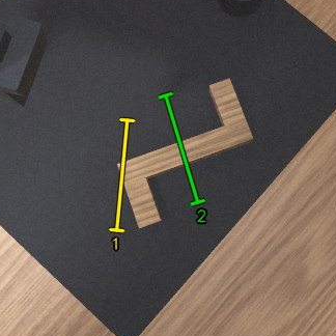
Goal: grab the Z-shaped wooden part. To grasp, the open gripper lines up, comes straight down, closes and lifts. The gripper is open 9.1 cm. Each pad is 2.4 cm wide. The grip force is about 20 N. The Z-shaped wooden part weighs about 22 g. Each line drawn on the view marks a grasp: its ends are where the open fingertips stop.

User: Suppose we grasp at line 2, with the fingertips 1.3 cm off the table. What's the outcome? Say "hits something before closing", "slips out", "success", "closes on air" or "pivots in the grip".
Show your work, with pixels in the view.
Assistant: Open fingertips: (165, 95) and (197, 202)
Way in: clear.
Between the pads: nothing. They close 0.2 cm short of it.
Answer: closes on air
